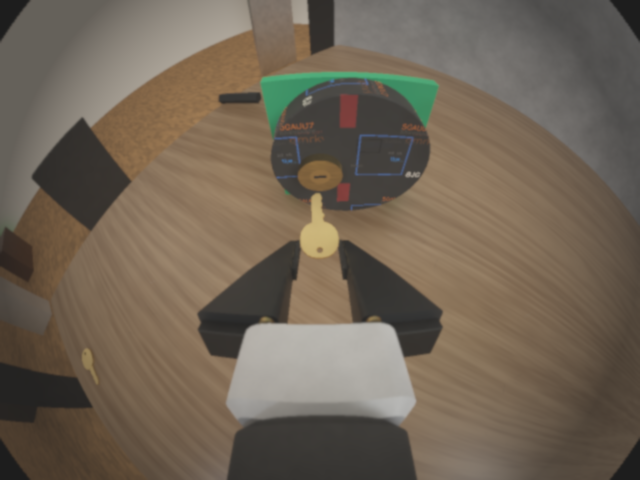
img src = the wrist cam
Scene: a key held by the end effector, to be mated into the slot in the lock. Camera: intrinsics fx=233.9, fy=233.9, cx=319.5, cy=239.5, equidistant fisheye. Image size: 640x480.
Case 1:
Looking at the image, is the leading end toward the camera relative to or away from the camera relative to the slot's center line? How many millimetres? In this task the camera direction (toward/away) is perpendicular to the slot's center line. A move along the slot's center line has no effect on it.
away, 2 mm
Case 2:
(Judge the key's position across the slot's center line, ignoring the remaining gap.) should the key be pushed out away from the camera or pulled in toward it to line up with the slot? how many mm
pulled in toward the camera, 2 mm
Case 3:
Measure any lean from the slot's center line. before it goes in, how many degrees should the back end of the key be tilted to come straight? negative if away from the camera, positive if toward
+8°
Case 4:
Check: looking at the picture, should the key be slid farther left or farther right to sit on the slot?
Farther right
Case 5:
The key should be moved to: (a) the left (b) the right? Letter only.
b
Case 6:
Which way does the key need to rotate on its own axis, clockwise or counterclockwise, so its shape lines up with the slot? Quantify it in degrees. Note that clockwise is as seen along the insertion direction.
Can't tell exactly from this view: somewhere between 17° clockwise and 12° counterclockwise. A closer look or another angle would help.
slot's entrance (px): (320, 176)
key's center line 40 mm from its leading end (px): (319, 250)
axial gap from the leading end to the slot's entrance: 15 mm
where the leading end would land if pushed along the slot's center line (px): (317, 178)
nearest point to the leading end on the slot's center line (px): (320, 192)
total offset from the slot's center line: 3 mm
